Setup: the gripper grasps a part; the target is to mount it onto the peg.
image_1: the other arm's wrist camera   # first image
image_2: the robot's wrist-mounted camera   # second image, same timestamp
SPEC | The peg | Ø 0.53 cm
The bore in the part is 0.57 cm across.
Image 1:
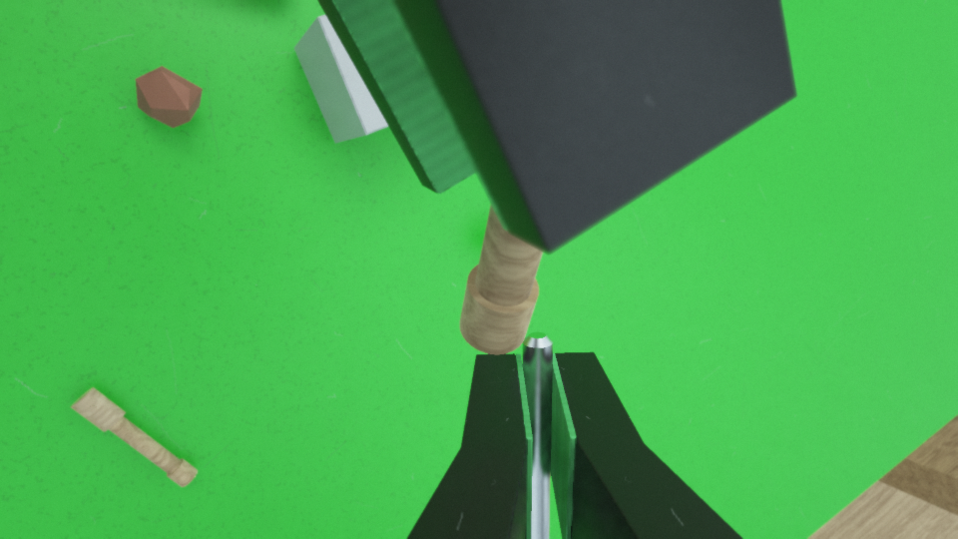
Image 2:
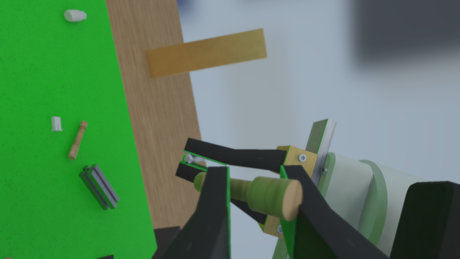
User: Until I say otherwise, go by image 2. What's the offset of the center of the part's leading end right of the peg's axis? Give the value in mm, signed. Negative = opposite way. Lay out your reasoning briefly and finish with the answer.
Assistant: Leading end at [202, 182], peg at [187, 158]
Gap along the axis ≈ 6.4 mm
Pushed straight on, it lands at [204, 180]
Its miss has a component of 17.3 px right
Scale that way ≈ 1.94 px/mm
Offset = 17.3 / 1.94 = 8.9 mm
Answer: +8.9

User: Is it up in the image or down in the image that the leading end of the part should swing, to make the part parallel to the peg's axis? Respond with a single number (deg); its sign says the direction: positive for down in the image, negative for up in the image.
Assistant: 0

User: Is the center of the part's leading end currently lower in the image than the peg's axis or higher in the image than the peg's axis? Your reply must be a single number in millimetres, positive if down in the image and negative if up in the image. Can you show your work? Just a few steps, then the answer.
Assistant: Leading end at [202, 182], peg at [187, 158]
Gap along the axis ≈ 6.4 mm
Pushed straight on, it lands at [204, 180]
Its miss has a component of 22.1 px down in the image
Scale that way ≈ 1.96 px/mm
Offset = 22.1 / 1.96 = 11.3 mm
Answer: +11.3

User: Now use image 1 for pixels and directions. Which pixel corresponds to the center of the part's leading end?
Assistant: [492, 328]

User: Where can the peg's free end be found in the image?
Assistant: [537, 335]

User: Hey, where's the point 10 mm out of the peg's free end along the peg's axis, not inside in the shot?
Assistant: [538, 279]

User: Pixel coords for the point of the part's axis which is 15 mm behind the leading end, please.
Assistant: [510, 255]

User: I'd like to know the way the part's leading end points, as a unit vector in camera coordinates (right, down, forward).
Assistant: [-0.15, 0.70, 0.70]

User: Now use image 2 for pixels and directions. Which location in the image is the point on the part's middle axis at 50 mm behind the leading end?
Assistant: [264, 194]

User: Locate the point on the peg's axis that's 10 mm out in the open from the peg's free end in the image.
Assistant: [183, 159]

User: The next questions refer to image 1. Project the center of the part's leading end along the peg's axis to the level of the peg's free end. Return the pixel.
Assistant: [493, 367]

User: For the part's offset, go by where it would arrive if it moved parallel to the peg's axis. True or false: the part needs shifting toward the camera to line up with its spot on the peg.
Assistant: False

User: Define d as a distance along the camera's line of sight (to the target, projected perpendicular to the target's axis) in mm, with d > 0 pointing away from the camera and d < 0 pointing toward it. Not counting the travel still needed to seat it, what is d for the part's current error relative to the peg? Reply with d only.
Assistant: -12.5
